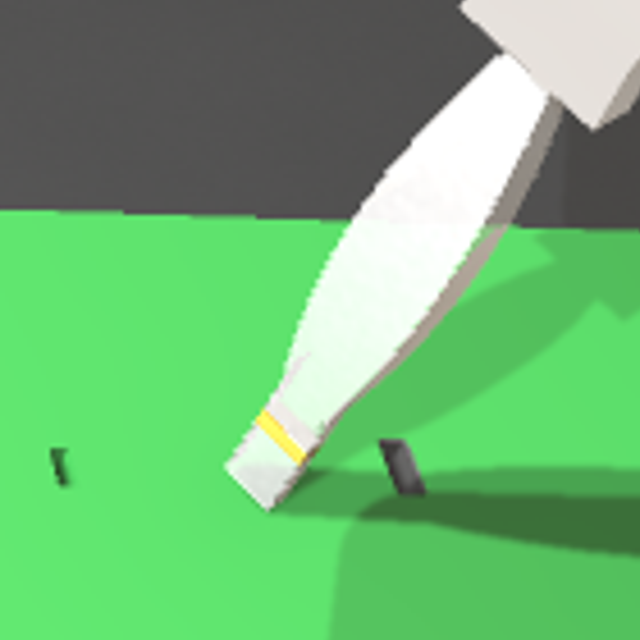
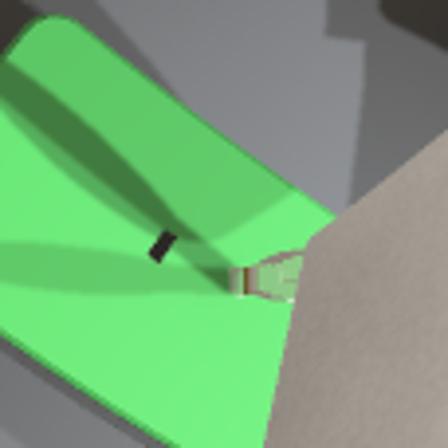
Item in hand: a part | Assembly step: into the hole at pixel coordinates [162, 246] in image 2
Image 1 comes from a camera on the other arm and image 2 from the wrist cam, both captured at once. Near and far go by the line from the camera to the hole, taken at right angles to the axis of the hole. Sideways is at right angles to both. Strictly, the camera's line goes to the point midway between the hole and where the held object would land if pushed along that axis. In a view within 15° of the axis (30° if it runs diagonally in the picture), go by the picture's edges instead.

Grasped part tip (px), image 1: (253, 485)
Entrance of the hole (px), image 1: (402, 467)
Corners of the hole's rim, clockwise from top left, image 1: (379, 441), (405, 441), (426, 493), (398, 493)
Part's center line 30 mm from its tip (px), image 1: (506, 113)
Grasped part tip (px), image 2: (235, 282)
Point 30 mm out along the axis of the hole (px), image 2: (241, 243)
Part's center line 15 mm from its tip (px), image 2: (281, 278)
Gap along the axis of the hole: 0.3 mm
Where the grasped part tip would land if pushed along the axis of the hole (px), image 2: (234, 282)
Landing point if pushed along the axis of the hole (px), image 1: (251, 488)
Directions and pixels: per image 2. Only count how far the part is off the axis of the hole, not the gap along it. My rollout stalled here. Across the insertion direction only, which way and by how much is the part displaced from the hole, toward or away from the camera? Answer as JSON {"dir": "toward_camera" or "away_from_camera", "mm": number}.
{"dir": "away_from_camera", "mm": 9.5}
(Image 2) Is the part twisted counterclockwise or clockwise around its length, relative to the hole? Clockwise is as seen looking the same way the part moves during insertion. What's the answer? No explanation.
Counterclockwise
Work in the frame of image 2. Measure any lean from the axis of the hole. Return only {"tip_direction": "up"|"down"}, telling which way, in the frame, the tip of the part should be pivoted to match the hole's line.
{"tip_direction": "up"}
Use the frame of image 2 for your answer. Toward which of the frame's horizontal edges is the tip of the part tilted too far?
Toward the bottom edge
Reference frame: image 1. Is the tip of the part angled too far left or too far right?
Too far left
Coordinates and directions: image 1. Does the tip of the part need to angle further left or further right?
Further right
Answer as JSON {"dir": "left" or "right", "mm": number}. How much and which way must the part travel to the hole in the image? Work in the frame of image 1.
{"dir": "right", "mm": 6.7}
